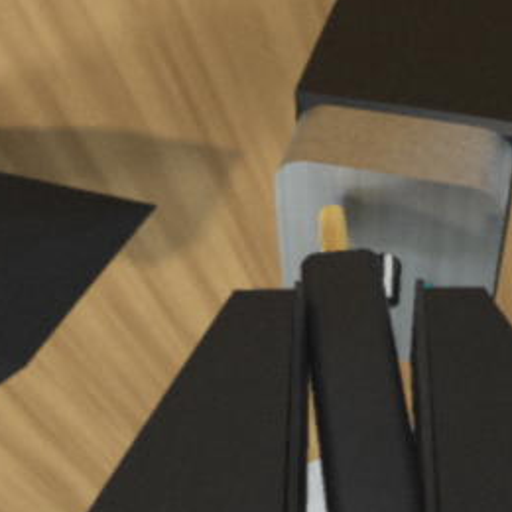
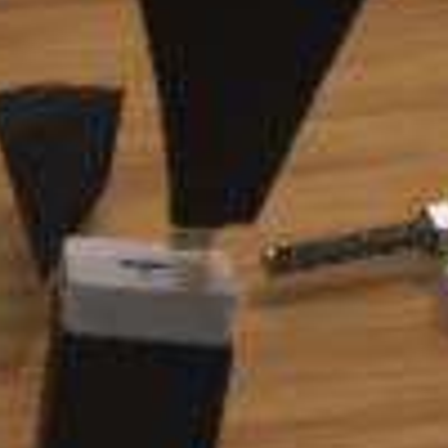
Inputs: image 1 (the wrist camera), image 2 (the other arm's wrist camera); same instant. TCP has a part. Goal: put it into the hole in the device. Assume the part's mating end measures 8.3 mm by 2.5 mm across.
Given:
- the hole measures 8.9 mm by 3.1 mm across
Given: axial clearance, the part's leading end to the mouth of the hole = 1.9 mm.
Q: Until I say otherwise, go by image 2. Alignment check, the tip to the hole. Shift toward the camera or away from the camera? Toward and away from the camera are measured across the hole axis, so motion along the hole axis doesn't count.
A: Toward
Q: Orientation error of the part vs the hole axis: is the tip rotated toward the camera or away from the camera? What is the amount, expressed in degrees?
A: 19° away
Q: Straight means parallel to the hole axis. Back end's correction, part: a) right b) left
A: b
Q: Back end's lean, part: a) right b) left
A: a
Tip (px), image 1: x=332, y=232
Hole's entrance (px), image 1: x=386, y=281
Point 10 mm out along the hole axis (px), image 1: x=366, y=354
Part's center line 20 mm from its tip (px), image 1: x=356, y=396
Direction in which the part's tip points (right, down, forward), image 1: [-0.12, -0.75, 0.65]
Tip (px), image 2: x=189, y=247
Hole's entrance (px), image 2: x=143, y=264
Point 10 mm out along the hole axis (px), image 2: x=152, y=209
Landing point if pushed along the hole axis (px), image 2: x=188, y=257
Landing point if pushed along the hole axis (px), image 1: x=336, y=219
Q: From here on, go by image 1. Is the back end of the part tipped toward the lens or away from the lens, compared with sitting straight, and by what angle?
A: Toward the lens, 4°
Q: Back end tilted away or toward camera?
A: toward
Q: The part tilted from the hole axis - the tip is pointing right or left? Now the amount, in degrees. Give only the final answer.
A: 19° left
